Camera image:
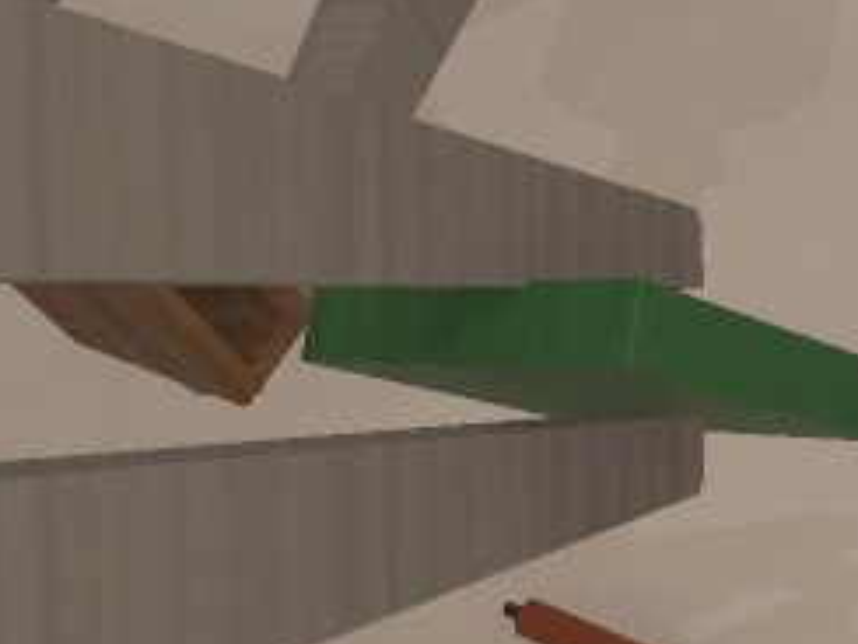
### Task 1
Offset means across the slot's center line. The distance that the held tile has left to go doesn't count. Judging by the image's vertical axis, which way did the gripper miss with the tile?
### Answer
Down
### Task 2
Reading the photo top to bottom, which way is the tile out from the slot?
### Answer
Toward the bottom
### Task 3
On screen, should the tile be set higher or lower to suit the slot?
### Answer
higher
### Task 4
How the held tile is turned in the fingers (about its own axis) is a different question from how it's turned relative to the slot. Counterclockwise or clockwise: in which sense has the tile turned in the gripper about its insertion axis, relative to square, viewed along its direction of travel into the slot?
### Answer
Clockwise
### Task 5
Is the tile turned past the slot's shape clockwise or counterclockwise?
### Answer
counterclockwise
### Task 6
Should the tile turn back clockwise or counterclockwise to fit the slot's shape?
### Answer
clockwise
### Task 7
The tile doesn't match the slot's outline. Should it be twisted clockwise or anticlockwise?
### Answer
clockwise
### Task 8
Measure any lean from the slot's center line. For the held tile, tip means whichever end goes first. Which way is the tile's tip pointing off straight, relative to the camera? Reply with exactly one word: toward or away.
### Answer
away
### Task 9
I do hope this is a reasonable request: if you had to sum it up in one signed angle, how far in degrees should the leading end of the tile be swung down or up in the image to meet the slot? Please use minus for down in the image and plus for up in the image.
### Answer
+11°
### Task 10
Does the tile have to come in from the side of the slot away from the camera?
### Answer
Yes
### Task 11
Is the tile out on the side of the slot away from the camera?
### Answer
Yes
